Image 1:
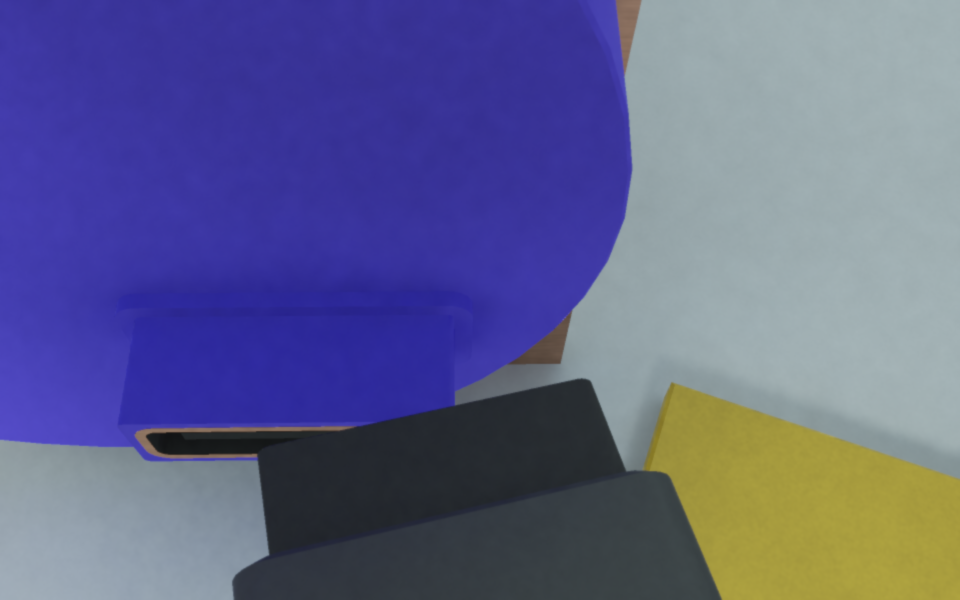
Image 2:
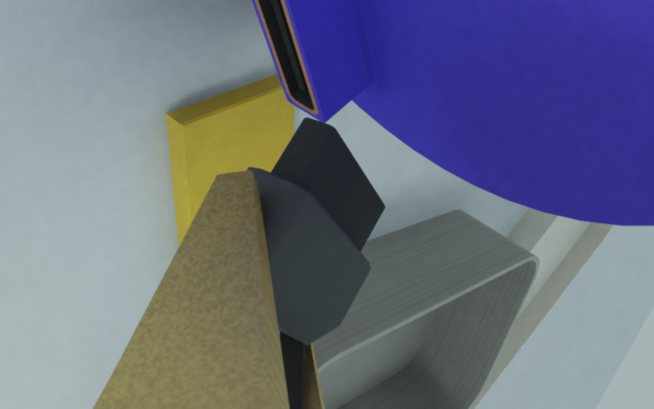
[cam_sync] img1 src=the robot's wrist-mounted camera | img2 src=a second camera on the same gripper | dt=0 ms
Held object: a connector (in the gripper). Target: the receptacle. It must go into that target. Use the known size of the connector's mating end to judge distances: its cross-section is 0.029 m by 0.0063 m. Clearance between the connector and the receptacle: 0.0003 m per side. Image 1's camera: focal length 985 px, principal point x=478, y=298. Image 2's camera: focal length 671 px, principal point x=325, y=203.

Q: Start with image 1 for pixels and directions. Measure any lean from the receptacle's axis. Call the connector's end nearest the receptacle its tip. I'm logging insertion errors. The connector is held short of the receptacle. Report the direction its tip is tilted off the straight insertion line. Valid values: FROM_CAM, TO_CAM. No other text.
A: FROM_CAM
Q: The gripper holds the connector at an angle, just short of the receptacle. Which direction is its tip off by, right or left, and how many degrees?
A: Left, 11 degrees
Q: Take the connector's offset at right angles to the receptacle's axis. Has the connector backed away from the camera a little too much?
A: No
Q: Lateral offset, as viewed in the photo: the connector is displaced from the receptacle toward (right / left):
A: Right
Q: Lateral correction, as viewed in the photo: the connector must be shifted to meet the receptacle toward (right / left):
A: Left
